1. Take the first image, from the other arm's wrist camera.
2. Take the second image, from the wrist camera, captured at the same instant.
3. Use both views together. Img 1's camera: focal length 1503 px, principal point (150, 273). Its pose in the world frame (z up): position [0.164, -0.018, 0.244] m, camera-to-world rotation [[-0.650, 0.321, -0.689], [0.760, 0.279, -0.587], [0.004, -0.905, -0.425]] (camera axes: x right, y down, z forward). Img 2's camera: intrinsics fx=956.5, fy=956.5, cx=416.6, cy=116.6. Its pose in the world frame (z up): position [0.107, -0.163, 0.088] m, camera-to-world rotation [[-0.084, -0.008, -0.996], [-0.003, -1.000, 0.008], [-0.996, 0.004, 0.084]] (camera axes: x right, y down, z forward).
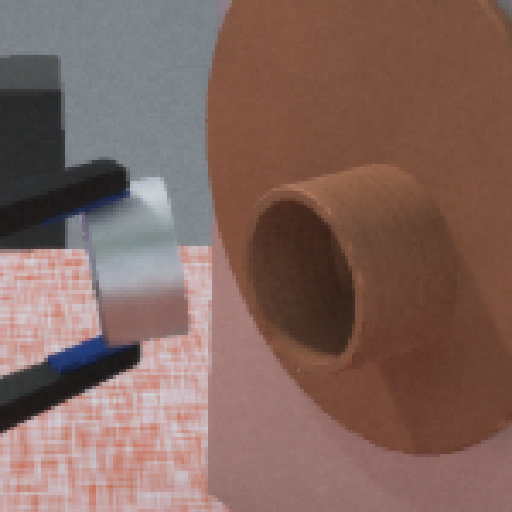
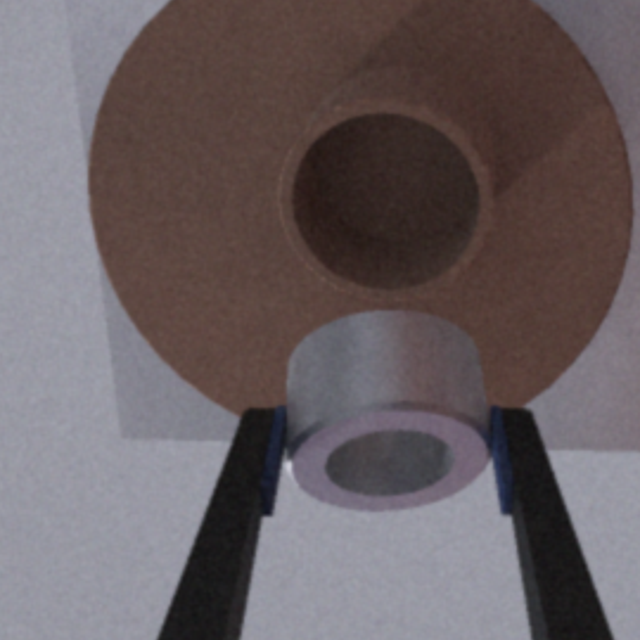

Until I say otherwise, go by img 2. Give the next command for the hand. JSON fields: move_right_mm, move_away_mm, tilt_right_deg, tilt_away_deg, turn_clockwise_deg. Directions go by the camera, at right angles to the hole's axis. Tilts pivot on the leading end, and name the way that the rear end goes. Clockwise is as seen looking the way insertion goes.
{"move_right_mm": -7.2, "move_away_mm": -25.5, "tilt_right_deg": -14, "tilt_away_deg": -23, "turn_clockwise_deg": 0}
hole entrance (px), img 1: (300, 283)
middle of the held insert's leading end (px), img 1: (174, 255)
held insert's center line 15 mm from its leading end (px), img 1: (106, 267)
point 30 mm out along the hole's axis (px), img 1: (181, 317)
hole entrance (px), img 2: (385, 203)
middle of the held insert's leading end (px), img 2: (384, 369)
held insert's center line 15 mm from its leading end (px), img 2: (389, 445)
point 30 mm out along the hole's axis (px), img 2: (364, 273)
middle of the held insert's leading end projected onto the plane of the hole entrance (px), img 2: (392, 330)
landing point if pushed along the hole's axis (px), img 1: (226, 241)
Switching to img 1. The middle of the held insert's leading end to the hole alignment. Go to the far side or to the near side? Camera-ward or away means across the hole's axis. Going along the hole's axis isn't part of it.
near side
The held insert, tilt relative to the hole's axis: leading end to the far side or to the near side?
near side
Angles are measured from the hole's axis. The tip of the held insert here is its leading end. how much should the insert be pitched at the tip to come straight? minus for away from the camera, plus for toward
-26.4°
